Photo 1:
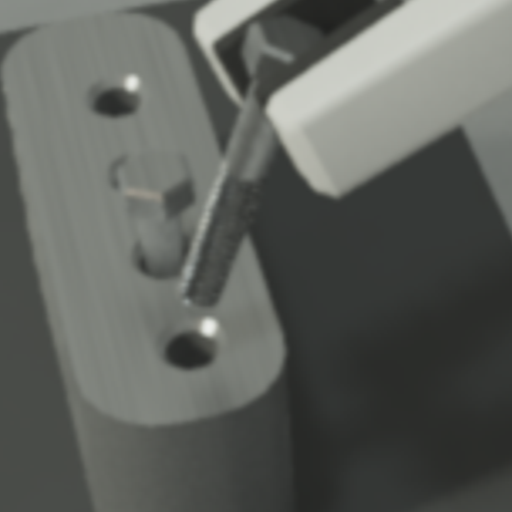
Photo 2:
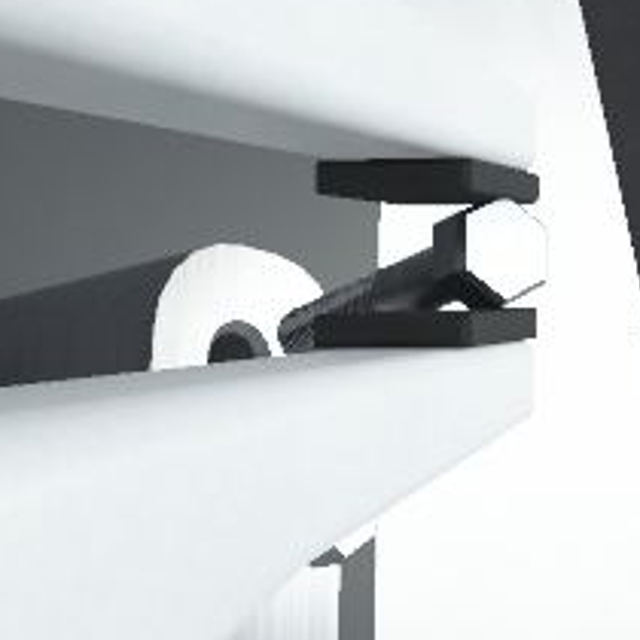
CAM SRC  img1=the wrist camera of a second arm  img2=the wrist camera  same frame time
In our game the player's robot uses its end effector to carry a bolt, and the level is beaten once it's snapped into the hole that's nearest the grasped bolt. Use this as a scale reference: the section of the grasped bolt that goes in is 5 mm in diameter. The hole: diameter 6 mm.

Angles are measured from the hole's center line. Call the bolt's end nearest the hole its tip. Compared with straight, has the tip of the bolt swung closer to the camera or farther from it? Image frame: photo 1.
closer

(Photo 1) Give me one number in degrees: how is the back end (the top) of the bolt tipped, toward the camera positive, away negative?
-4.2°

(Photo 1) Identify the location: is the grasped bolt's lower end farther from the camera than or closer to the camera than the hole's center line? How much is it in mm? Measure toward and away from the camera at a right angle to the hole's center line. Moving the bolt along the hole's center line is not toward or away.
0.9 mm closer

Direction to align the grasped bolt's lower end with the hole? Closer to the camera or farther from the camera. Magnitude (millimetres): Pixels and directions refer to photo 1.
0.9 mm farther

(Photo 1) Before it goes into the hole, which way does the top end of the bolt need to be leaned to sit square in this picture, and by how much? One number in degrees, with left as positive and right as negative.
21.1°

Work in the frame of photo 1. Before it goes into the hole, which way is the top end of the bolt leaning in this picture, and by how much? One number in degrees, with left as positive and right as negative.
-21.1°

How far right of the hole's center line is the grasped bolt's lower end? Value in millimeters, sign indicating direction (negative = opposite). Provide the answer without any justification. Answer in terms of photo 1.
1.2

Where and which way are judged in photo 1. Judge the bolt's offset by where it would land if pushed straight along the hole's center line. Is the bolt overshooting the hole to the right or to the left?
right

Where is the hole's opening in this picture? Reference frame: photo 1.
(191, 343)

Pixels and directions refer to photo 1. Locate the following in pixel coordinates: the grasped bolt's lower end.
(197, 295)

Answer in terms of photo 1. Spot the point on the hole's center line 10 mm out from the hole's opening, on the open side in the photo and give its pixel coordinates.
(184, 279)

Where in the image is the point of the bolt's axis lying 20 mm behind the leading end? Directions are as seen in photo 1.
(252, 149)

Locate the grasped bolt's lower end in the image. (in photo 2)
(301, 335)

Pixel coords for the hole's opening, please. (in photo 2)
(241, 362)

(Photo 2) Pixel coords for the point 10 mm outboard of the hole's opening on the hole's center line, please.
(325, 344)

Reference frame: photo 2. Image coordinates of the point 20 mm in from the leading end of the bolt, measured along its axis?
(412, 287)

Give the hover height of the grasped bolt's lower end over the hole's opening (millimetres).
8.3

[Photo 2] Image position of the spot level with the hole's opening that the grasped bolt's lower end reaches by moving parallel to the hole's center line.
(232, 350)

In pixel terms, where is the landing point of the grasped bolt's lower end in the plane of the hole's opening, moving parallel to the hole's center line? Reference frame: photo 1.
(203, 348)
